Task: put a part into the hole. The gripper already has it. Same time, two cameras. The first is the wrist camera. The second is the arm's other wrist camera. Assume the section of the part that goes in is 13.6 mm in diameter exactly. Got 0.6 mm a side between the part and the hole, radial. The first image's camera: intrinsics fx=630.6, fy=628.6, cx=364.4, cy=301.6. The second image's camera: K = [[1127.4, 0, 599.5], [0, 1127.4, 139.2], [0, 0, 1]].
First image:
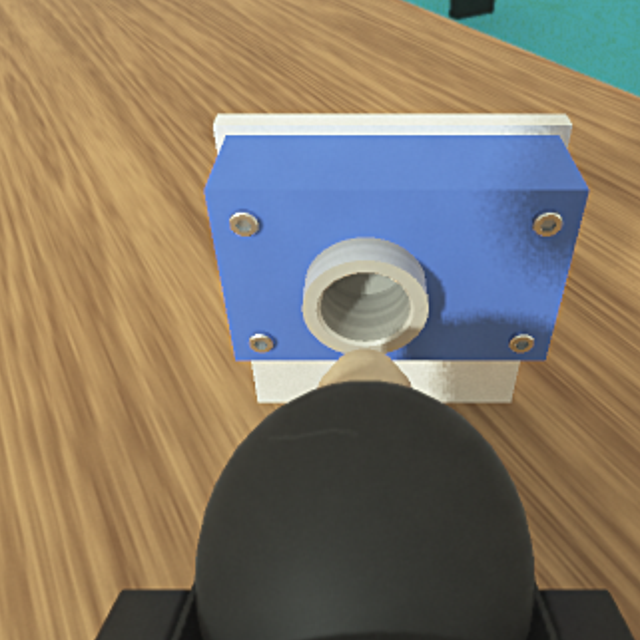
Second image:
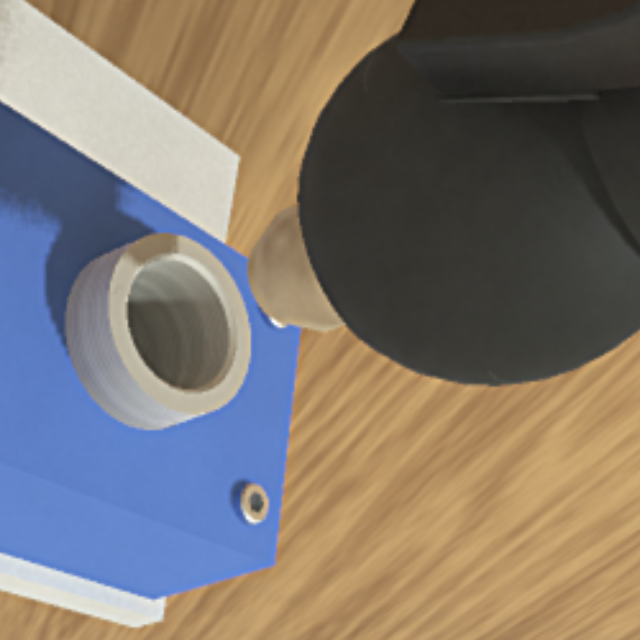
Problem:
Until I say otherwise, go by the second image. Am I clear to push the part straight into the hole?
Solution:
Yes. It's lined up and straight, so guide it straight in.
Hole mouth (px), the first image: [365, 311]
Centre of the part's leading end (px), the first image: [364, 371]
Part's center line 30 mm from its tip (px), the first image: [364, 566]
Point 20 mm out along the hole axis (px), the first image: [365, 404]
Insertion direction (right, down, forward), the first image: [0.00, -0.64, 0.77]
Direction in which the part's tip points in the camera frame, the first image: [0.00, -0.64, 0.77]
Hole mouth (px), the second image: [184, 321]
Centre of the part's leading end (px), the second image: [277, 281]
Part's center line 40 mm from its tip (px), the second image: [607, 150]
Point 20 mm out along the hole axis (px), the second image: [328, 264]
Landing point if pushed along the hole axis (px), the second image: [185, 317]
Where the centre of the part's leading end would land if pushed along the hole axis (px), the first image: [364, 313]
